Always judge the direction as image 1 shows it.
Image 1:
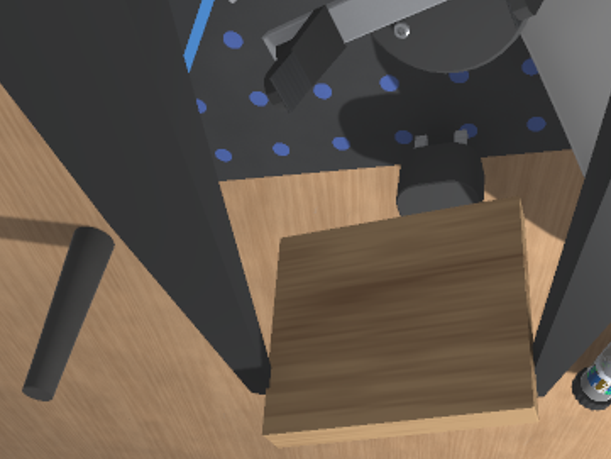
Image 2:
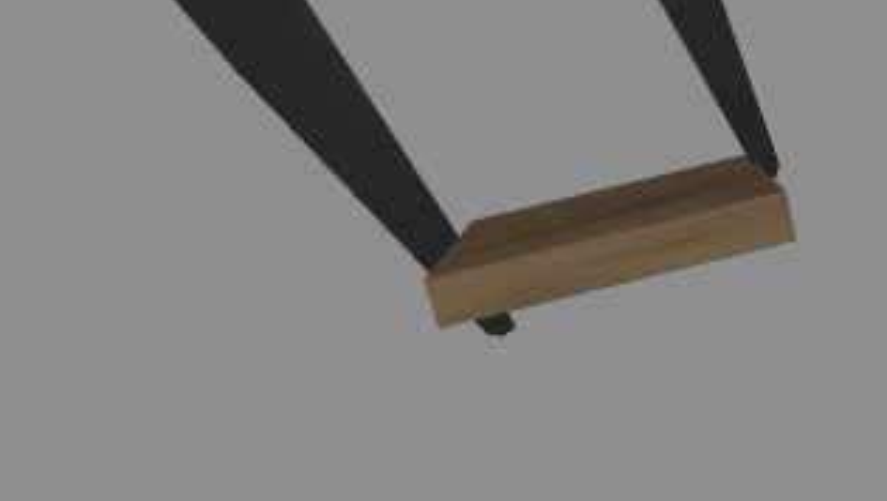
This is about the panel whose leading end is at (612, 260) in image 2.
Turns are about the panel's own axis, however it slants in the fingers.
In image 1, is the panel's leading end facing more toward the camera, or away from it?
away
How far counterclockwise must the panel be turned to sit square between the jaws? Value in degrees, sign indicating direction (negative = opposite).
-17
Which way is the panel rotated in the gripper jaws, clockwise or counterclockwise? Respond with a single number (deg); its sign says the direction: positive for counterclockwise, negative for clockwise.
17
